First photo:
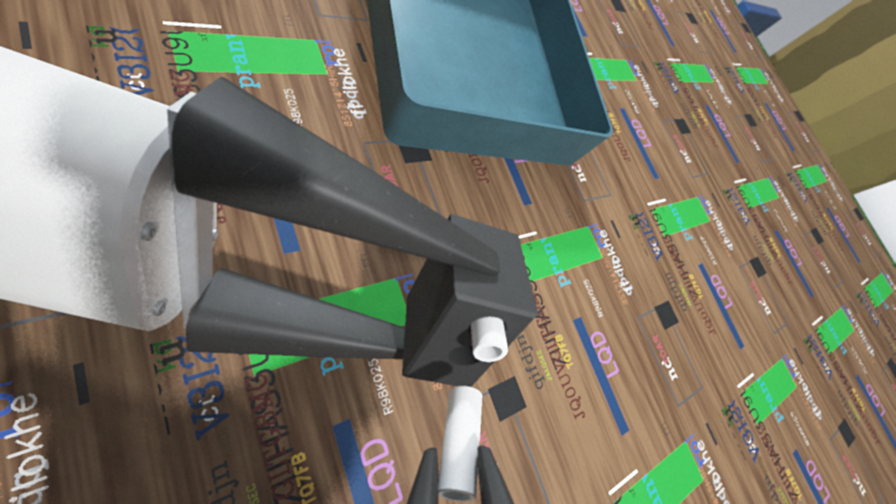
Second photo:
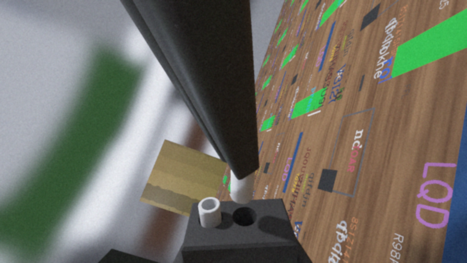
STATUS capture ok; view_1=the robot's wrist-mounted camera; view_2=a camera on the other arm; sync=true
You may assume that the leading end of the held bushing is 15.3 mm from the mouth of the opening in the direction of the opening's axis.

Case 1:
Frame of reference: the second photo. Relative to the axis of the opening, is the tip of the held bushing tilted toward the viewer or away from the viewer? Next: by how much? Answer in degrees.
7 degrees away

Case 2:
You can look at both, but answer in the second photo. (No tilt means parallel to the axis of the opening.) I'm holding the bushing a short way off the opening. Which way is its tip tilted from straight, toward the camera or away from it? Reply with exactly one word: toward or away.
away

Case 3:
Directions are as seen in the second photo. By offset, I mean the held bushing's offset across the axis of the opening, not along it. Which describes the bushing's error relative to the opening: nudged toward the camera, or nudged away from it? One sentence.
It's nudged toward the camera.

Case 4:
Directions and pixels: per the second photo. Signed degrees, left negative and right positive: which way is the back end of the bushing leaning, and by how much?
+4°

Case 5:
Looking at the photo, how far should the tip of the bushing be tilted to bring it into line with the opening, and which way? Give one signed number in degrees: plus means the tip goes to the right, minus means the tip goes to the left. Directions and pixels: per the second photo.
4°

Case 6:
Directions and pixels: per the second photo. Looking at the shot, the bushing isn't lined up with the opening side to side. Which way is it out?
Left

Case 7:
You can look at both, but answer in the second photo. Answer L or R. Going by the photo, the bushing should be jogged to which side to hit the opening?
R
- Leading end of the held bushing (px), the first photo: (465, 394)
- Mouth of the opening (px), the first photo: (465, 356)
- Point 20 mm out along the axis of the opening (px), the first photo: (469, 410)
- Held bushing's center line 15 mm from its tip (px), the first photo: (461, 441)
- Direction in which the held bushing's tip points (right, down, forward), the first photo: [0.12, -0.68, 0.72]
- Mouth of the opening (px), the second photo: (244, 216)
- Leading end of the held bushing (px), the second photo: (241, 194)
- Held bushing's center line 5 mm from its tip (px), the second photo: (242, 187)
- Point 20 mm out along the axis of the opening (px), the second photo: (243, 184)
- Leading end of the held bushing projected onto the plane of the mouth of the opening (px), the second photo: (242, 218)
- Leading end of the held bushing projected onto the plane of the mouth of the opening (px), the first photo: (462, 353)
